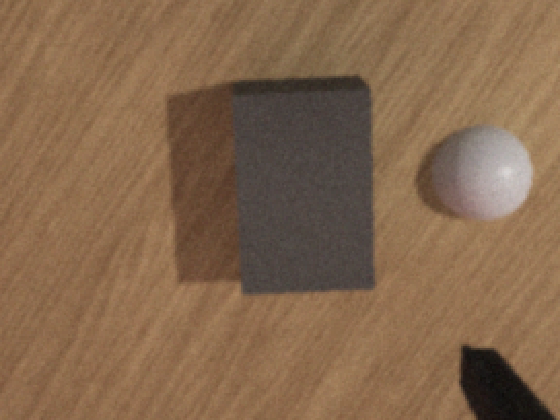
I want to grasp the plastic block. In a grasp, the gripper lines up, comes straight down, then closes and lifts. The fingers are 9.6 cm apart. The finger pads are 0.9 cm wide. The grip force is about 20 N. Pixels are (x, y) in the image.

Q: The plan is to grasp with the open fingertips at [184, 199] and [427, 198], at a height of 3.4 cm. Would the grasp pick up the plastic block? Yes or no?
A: No
